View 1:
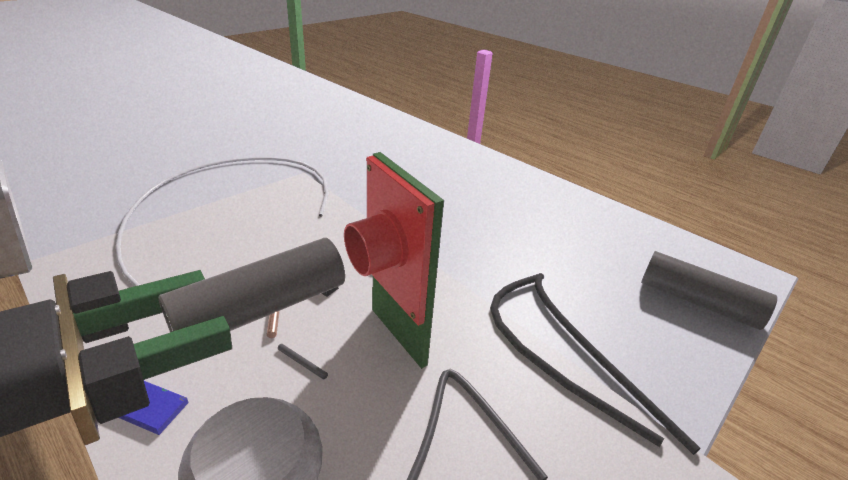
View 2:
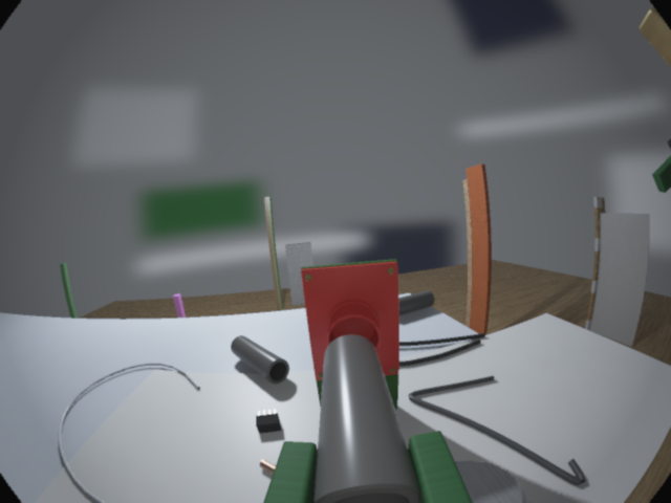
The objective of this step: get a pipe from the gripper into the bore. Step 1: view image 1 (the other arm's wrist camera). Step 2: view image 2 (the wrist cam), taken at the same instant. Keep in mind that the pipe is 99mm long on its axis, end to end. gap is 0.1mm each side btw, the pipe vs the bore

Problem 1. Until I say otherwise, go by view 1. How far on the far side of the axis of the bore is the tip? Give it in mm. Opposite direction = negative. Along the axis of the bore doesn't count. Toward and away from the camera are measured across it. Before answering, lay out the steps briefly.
View 1: tip at x=332, y=261, bore at x=356, y=250
View 2: tip at x=350, y=358, bore at x=353, y=339
Let g be the gap along the axis, d the offset away from view 1's camera, and s the offset downward in view 1
s ≈ 1.9 mm
In view 1 it looks 16.7 mm out along the axis: 0.93 g + 0.37 d = 16.7
In view 2 it looks -2.4 mm across the axis (right is positive): -0.75 d + 0.67 s = -2.4
Solving: g = 16.0 mm, d = 4.9 mm
=> 4.9

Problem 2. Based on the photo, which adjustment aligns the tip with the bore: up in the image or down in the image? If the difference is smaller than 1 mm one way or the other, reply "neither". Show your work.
Tip at x=332, y=261, bore at x=356, y=250
Gap along the axis ≈ 16.0 mm
Pushed straight in, it lands at x=354, y=253
Its miss has a component of 2.8 px down in the image
Scale that way ≈ 1.53 px/mm
Offset = 2.8 / 1.53 = 1.8 mm
=> Up

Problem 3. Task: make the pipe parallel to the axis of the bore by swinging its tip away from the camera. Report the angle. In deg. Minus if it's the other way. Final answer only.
-2

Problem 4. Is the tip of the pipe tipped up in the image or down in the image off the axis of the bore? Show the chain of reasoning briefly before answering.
Tip at x=332, y=261
50 mm back along its center line: x=257, y=290
If it were straight, that would be at x=255, y=287
The difference has a component of 2.9 px down in the image
At about 1.69 px/mm, that's 2.9 / 1.69 = 1.7 mm
Its back end leans asin(1.7 / 50) = 2° that way, so its tip points up in the image
=> Up

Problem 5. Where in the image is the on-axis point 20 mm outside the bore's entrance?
x=328, y=259

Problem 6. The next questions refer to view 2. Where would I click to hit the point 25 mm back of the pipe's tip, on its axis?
x=353, y=381

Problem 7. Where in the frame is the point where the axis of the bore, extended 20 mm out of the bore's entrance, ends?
x=354, y=354

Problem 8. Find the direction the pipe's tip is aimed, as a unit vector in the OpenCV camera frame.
[0.00, -0.11, 0.99]

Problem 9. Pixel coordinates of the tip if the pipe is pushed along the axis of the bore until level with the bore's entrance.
x=350, y=346

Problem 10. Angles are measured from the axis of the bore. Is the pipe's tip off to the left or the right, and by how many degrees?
The left, 3°

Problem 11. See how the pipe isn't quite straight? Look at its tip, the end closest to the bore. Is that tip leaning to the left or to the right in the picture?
Left
